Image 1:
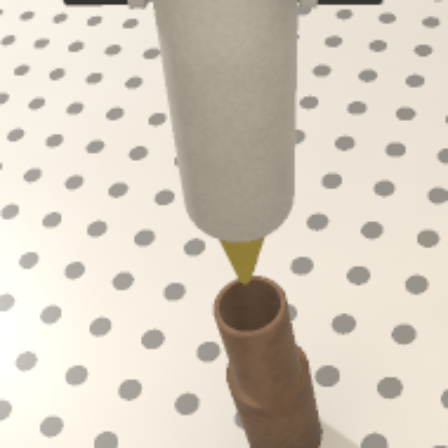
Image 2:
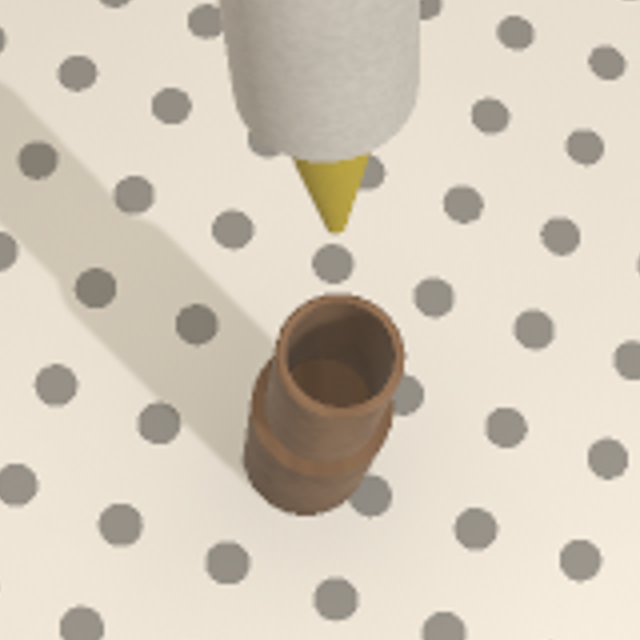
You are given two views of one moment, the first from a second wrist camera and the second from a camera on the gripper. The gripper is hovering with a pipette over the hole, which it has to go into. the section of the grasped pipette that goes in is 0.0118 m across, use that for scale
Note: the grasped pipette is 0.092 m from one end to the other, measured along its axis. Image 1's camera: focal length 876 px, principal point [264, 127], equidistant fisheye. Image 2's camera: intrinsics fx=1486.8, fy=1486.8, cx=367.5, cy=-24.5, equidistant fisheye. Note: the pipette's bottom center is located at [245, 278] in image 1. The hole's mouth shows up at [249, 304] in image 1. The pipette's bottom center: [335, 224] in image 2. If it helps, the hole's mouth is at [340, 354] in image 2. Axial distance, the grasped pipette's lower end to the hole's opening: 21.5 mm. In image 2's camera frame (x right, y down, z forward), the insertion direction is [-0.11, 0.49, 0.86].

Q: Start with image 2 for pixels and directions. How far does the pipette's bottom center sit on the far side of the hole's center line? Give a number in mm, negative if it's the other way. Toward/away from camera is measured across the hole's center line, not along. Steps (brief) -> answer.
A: Image 2: bottom at [335, 224], hole at [340, 354]
Image 1: bottom at [245, 278], hole at [249, 304]
Let g be the gap along the axis, d the offset away from image 2's camera, and s the offset to the right in image 2
s ≈ -4.7 mm
In image 2 it looks 13.3 mm out along the axis: 0.27 g + 0.96 d + 0.05 s = 13.3
In image 1 it looks 5.0 mm out along the axis: 0.58 g - 0.72 d + 0.38 s = 5.0
Solving: g = 21.6 mm, d = 8.0 mm
So: 8.0
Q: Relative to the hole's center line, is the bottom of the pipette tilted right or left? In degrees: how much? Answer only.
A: 9 deg right
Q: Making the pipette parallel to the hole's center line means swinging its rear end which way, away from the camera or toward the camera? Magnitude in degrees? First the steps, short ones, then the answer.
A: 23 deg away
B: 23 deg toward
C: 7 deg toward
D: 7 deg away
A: If it were straight, the pipette would be seen about 21° from end-on
It's seen about 28° from end-on
Its rear end leans 28 - 21 = 7° away from the camera, so its bottom points toward the camera
So: C
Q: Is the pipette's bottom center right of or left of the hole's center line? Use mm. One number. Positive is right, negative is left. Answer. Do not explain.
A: -4.7
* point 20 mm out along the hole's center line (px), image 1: [234, 246]
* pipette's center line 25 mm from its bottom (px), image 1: [239, 205]
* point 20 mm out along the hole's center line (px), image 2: [357, 306]
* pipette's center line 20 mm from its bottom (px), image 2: [329, 127]
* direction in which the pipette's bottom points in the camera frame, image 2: [0.02, 0.61, 0.79]
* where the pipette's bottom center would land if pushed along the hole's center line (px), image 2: [320, 284]
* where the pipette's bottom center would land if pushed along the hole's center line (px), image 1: [261, 339]
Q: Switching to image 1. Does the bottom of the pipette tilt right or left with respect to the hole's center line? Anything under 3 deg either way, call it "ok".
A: left
